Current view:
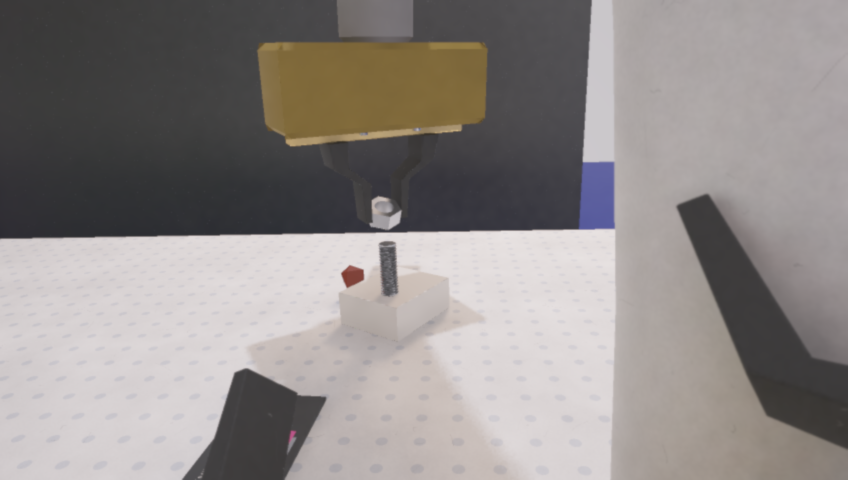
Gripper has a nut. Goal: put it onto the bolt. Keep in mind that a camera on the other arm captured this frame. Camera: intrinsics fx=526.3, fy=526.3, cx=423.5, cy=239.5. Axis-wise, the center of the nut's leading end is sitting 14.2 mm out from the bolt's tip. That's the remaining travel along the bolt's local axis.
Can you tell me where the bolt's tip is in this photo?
[387, 243]
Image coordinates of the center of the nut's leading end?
[382, 219]
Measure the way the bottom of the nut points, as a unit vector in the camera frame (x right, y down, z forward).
[-0.17, 0.77, 0.62]
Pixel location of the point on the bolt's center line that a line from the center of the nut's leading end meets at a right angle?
[386, 221]
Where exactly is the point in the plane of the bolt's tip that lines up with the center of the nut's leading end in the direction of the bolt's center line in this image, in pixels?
[383, 240]
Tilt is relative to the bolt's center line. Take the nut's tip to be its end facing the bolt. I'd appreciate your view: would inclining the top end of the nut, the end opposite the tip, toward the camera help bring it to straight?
No
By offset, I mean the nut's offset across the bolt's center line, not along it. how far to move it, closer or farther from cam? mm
closer, 6.3 mm
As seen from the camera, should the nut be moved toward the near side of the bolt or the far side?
near
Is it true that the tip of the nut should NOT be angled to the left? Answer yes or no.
yes
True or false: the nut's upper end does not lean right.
false
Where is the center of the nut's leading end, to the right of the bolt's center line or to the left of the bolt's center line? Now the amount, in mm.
2.3 mm left
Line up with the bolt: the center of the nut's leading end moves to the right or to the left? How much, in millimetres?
2.3 mm right
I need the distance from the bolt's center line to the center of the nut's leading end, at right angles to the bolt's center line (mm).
6.7
